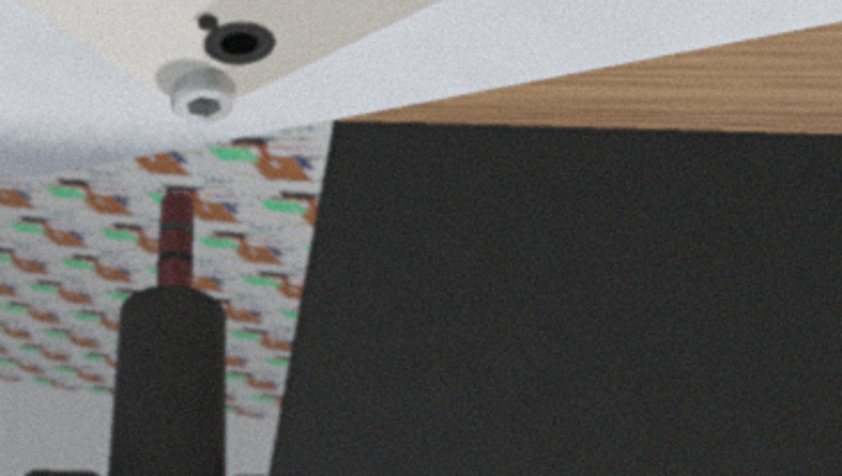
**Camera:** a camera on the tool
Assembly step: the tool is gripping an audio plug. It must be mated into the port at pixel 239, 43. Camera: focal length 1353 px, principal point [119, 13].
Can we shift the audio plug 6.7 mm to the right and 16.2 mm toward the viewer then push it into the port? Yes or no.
No. Tilt the audio plug's back end 3° to the right and 8° away from the viewer, pivoting on its tip. Then make that move, and slide it straight in.

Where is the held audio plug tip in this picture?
[177, 198]

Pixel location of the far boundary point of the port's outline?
[239, 55]

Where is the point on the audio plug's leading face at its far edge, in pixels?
[178, 205]

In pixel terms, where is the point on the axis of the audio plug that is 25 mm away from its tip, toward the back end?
[168, 422]

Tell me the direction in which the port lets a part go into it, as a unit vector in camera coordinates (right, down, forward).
[0.00, -0.79, 0.62]

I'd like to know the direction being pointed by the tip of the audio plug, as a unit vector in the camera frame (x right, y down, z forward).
[0.06, -0.69, 0.72]

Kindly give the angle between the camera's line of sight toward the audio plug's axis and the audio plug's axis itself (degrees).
52°

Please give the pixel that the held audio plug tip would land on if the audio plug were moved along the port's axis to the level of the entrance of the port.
[176, 138]

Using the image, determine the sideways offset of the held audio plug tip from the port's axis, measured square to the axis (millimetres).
17.5 mm
